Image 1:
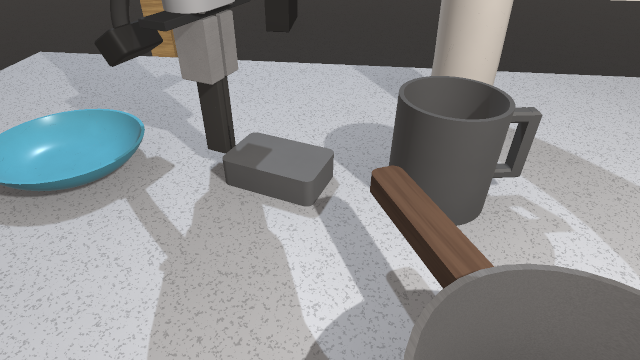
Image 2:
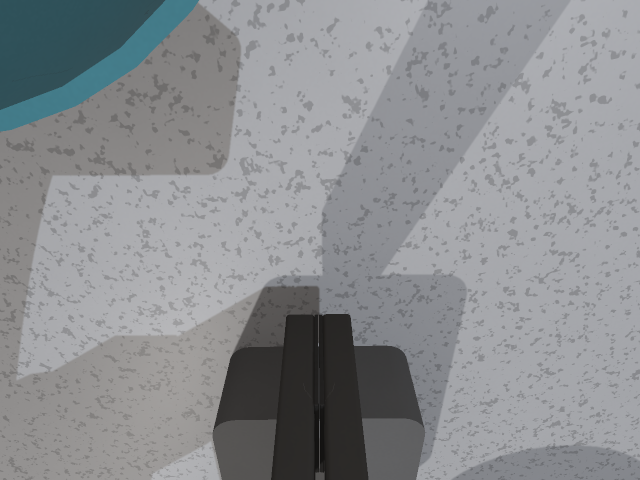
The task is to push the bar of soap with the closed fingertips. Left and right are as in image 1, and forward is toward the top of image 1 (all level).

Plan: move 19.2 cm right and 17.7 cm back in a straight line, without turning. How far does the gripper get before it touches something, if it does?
About 0.7 cm
